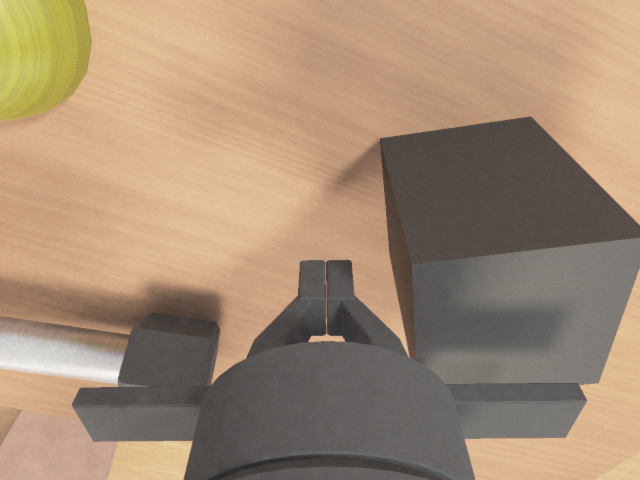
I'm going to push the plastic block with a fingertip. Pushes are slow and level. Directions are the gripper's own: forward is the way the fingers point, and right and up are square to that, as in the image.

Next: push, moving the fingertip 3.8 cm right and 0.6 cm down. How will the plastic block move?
It slides, and turns counterclockwise by about 20° (seen from above).

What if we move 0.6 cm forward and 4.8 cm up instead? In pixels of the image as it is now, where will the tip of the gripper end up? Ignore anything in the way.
[324, 148]

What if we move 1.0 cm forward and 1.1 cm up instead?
[325, 237]

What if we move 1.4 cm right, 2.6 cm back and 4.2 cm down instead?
[365, 408]
